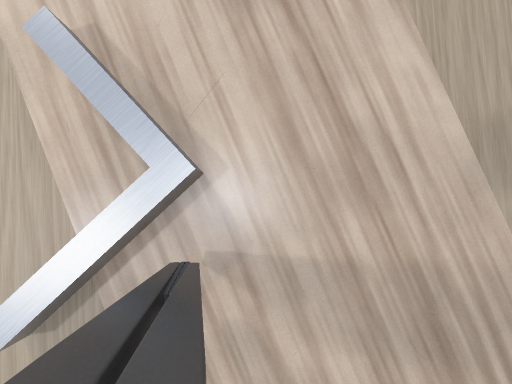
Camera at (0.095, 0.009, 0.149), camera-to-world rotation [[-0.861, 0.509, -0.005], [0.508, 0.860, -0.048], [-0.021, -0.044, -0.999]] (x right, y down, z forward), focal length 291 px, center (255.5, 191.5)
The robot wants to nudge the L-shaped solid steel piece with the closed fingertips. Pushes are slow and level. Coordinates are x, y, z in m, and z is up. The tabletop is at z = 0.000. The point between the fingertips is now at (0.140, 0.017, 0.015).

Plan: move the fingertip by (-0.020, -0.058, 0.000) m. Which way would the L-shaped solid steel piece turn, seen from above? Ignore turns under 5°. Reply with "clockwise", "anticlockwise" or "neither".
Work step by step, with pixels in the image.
The push goes from (186, 267) to (162, 138).
In the image, it goes mostly up.
The center of mass is at (101, 179). Projected to the push's height, it's at (95, 178).
The push's line passes right of the center of mass.
Pushing up, right of the center of mass, turns it counterclockwise.
Answer: anticlockwise
